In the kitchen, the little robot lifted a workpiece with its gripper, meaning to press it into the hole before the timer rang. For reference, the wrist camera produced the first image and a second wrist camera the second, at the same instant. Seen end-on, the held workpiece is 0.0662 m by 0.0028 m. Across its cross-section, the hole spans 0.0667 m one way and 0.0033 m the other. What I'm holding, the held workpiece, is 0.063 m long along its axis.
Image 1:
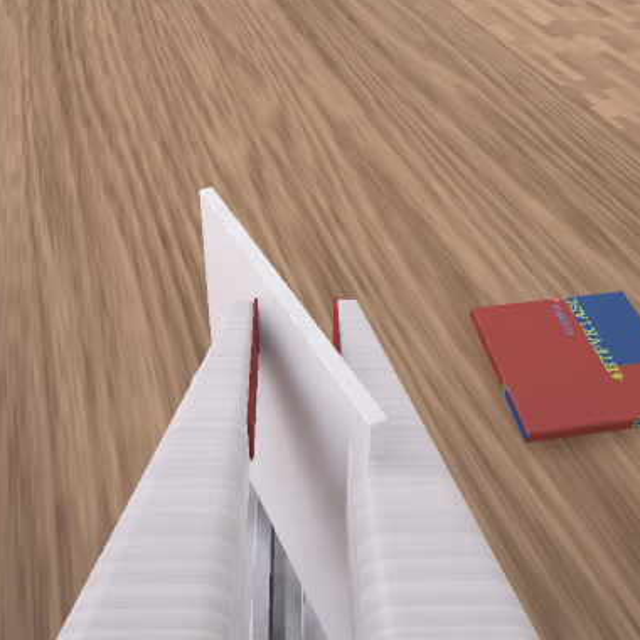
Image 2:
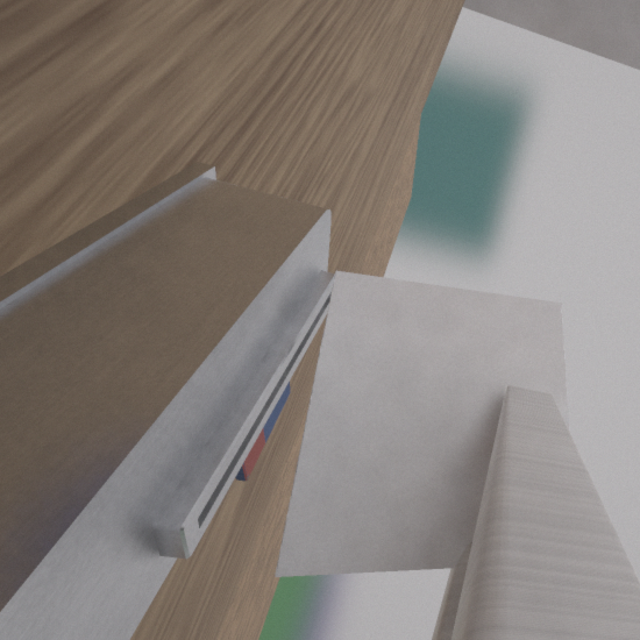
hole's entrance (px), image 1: (278, 517)
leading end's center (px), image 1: (278, 523)
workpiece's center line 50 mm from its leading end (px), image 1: (273, 337)
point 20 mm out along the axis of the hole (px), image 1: (277, 468)
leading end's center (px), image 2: (310, 401)
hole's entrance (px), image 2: (282, 378)
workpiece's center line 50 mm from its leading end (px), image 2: (521, 414)
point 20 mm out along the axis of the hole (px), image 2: (371, 395)
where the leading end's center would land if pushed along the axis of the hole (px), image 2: (273, 395)
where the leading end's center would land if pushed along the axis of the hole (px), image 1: (279, 540)
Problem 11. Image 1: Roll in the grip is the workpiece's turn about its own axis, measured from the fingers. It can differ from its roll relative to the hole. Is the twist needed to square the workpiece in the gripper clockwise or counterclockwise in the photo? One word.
clockwise
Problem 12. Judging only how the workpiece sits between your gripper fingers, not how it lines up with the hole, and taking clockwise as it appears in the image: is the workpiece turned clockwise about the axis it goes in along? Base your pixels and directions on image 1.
No
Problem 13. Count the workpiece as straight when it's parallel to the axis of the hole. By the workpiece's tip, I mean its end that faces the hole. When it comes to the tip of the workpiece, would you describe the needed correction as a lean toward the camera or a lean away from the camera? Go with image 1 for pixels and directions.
Away
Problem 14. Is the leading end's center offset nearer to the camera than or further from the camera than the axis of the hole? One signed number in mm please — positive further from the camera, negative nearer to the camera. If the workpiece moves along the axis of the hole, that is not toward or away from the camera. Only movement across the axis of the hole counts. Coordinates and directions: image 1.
-4.8
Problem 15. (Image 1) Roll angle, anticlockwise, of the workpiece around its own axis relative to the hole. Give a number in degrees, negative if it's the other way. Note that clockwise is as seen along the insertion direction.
26
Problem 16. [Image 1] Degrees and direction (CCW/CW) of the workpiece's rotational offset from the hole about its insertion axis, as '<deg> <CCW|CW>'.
26 CCW
